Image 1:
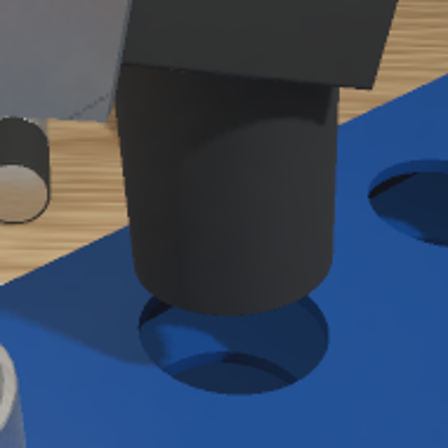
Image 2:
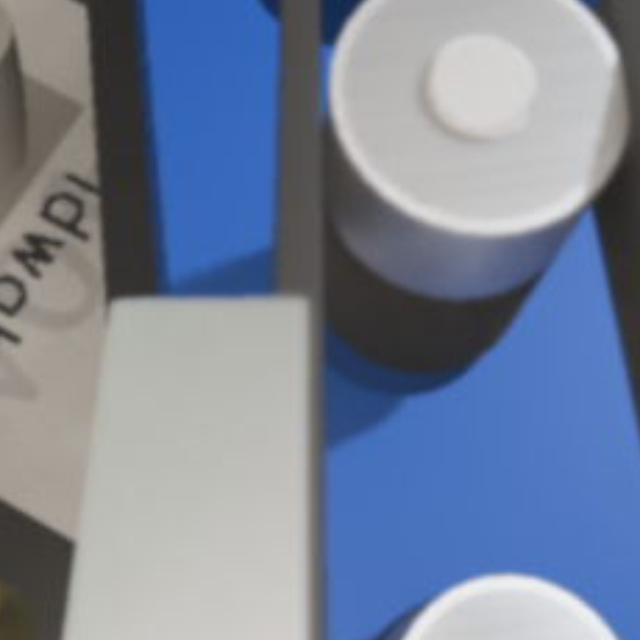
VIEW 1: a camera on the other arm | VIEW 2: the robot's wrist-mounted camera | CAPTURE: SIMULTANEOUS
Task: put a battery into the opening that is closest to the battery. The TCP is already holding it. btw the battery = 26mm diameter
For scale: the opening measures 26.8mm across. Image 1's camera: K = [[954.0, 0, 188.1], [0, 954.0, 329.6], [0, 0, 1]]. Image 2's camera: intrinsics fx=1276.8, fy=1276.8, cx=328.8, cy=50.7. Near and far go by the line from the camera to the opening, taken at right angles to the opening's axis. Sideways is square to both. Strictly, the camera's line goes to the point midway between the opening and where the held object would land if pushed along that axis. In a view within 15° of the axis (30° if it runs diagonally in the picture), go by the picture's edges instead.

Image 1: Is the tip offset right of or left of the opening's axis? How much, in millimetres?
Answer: left, 0.8 mm

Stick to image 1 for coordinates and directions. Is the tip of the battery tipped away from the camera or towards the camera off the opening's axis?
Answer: towards

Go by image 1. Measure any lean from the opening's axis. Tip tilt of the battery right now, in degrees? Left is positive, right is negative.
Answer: -5°

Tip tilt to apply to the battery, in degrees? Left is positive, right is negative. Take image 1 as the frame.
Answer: +5°

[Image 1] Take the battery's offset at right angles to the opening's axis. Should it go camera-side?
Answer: No.

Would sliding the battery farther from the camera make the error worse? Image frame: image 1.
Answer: No
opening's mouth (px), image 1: [233, 327]
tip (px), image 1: [232, 257]
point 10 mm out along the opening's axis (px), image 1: [237, 270]
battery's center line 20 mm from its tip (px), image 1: [227, 117]
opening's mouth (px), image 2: [396, 292]
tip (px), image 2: [416, 267]
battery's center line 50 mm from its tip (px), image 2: [480, 88]
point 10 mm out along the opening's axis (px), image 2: [410, 265]
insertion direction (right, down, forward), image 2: [-0.13, 0.49, 0.86]
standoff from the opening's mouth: 12.8 mm
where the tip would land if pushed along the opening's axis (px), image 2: [397, 301]
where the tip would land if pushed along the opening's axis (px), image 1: [227, 330]
